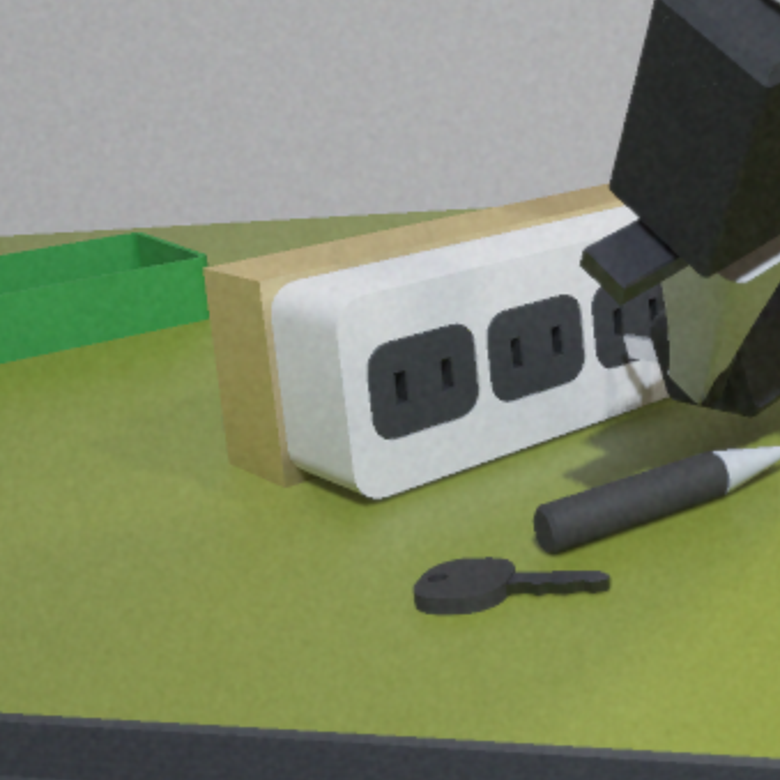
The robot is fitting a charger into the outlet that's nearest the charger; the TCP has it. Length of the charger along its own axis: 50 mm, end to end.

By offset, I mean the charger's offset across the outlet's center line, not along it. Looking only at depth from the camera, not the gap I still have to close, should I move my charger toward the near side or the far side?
Toward the far side.
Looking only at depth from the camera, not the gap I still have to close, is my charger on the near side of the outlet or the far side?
It's on the near side.
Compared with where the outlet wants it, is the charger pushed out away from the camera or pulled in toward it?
Pulled in
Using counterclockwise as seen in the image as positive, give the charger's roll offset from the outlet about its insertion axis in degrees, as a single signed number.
13
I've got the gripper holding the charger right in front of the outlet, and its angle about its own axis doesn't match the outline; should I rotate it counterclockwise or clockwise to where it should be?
Rotate it 13° clockwise.
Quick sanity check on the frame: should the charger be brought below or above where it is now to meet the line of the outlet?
Above
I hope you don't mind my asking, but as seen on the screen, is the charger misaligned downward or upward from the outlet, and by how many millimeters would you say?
Downward, 4.1 mm
